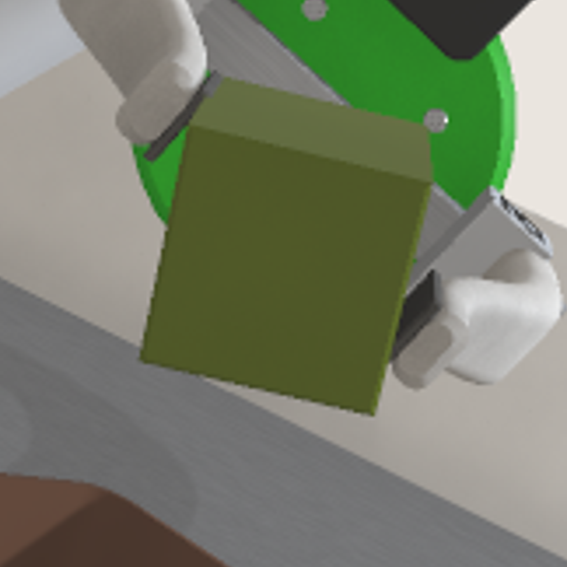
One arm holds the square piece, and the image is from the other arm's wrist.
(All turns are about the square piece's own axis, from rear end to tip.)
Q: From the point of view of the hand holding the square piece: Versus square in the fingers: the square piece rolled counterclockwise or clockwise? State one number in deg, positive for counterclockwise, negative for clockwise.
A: -29.0
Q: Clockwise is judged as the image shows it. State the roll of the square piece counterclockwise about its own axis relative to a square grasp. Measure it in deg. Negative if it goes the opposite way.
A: 29.0
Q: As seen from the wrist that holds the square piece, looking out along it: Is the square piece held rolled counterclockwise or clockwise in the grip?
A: Clockwise
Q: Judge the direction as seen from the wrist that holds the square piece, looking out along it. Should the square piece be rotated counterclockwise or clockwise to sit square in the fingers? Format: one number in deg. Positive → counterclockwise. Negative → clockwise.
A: 29.0
